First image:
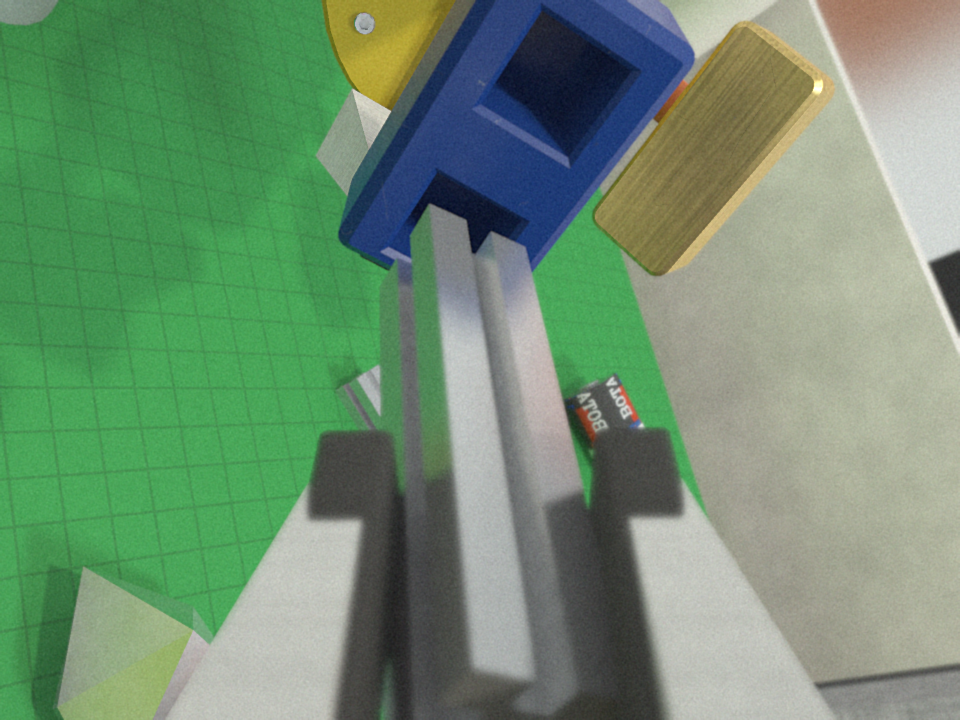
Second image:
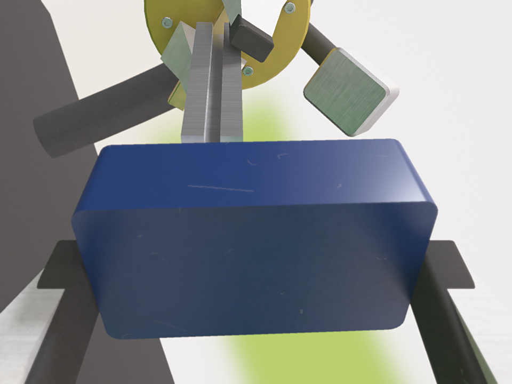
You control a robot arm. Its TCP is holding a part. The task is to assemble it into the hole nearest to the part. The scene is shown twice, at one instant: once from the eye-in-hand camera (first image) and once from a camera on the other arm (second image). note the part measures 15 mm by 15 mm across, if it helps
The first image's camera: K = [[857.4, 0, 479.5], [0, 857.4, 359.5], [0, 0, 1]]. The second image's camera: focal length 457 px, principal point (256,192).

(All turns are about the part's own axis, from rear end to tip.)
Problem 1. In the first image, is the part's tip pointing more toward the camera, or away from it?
away

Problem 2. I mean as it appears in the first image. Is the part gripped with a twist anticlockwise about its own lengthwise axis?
no
